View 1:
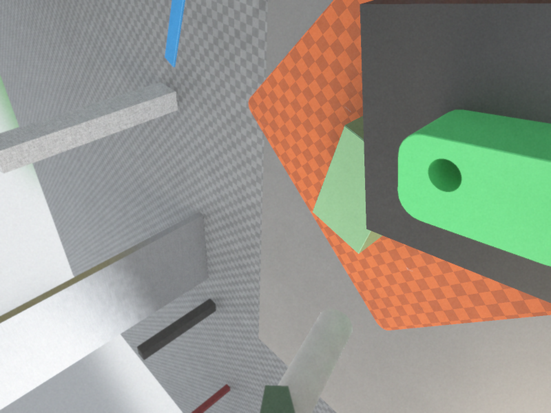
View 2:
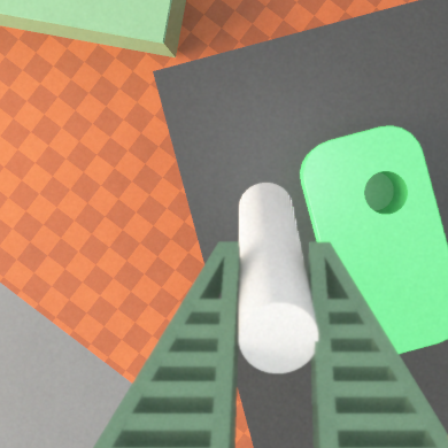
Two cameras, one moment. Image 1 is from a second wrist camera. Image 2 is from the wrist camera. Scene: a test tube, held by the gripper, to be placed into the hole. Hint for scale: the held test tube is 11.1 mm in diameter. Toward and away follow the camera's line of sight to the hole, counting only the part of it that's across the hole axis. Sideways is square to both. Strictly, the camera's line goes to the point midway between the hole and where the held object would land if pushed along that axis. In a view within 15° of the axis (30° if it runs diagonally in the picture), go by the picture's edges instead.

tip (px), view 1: [336, 321]
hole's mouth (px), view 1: [444, 175]
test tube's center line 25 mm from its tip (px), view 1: [301, 385]
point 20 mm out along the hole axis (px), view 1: [409, 201]
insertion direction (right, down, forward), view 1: [0.72, -0.42, 0.55]
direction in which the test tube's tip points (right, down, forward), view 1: [0.48, -0.52, 0.71]
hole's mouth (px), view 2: [386, 192]
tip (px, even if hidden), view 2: [265, 206]
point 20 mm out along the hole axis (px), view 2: [397, 194]
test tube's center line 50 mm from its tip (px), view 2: [277, 324]
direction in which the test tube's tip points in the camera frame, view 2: [-0.04, -0.31, 0.95]
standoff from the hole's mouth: 49 mm
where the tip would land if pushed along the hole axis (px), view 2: [267, 199]
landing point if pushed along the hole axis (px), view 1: [423, 247]
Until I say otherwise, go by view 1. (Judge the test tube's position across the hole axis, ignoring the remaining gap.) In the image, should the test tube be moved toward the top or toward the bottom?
Top
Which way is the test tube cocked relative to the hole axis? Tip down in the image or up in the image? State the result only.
up
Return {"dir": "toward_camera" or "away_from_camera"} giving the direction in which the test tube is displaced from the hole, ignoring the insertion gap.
{"dir": "away_from_camera"}
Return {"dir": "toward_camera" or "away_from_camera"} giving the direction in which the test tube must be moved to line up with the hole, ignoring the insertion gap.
{"dir": "toward_camera"}
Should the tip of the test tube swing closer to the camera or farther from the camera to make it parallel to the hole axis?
closer
